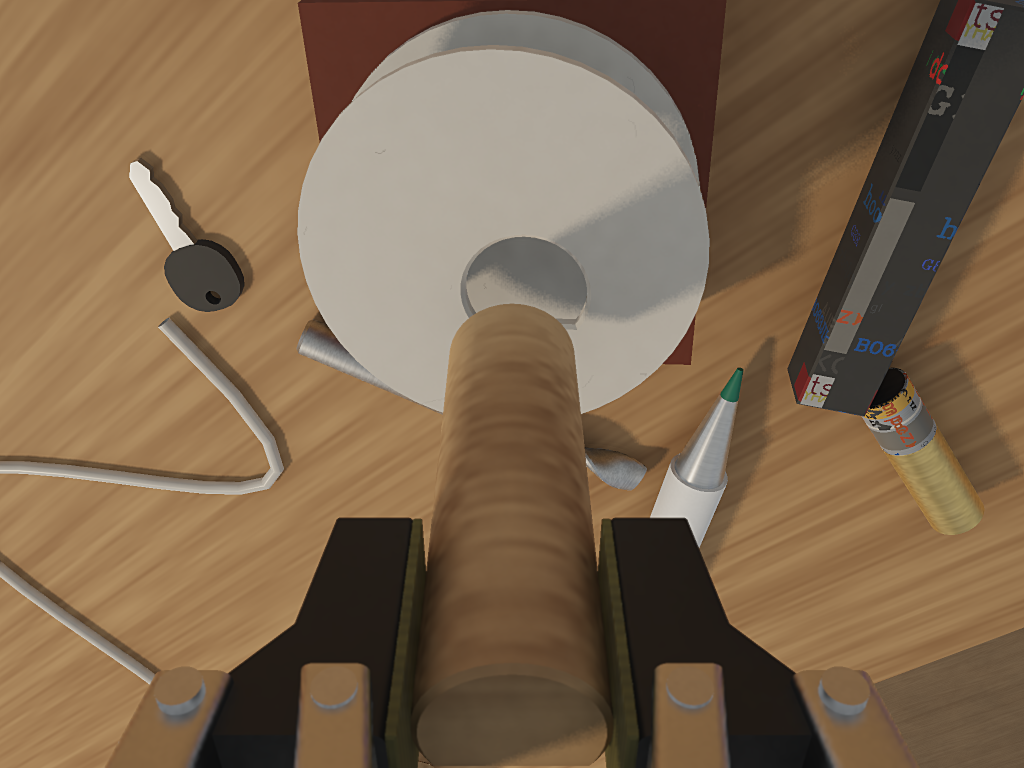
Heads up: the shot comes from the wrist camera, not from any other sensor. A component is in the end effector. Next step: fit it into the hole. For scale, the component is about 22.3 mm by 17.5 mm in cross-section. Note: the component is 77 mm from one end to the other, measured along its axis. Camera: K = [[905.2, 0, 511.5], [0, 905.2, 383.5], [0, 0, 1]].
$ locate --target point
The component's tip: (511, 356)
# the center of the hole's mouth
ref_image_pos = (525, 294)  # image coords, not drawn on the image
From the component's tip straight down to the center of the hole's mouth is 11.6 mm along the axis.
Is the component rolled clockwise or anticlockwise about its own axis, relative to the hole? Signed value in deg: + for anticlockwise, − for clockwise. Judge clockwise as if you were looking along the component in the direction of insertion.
-1.8
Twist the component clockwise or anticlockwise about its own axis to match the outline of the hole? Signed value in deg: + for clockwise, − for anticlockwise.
-1.8
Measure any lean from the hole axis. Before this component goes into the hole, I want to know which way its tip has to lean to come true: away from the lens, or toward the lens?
Toward the lens
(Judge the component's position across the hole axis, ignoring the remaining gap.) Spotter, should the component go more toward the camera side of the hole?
Yes
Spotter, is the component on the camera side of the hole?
No
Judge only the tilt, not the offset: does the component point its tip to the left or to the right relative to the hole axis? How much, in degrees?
Left, 5.4°
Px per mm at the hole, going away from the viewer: 4.7
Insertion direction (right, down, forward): [0.10, -0.57, 0.81]
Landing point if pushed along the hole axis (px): (517, 322)
